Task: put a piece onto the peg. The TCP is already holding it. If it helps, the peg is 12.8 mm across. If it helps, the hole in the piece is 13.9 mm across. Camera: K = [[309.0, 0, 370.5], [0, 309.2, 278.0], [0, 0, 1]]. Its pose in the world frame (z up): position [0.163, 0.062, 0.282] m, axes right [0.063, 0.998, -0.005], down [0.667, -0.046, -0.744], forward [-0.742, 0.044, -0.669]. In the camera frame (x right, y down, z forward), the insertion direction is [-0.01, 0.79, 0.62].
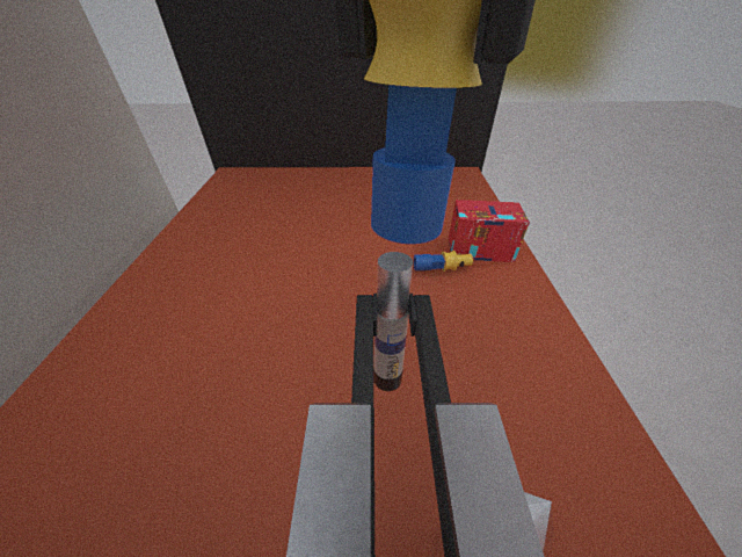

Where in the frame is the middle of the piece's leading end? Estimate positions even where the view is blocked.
[406, 226]
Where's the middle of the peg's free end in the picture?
[395, 261]
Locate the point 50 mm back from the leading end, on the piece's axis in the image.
[428, 21]
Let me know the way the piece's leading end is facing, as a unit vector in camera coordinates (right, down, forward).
[-0.03, 0.79, 0.61]
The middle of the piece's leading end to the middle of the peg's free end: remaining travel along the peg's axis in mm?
16.8 mm
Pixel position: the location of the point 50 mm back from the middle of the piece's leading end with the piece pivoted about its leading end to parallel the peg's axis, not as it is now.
[423, 21]
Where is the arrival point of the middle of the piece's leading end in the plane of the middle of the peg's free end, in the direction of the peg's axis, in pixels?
[402, 268]
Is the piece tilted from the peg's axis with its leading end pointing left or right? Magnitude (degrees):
Left, 1°
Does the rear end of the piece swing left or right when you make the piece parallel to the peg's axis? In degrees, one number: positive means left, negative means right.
1
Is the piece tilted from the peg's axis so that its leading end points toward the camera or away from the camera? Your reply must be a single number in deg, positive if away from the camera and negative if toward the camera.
-1
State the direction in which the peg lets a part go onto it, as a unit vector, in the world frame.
[0.07, -0.02, -1.00]
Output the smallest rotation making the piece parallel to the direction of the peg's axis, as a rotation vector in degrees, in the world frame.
[1, 0, 0]
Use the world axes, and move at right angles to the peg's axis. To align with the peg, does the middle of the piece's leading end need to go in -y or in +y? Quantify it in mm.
-y, 2.0 mm
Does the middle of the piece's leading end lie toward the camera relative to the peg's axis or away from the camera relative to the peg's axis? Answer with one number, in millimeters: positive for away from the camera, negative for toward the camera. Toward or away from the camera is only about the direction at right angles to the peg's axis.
-4.2
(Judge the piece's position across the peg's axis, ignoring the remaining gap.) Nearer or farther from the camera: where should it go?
farther
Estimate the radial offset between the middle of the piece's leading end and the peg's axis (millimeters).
5.0 mm
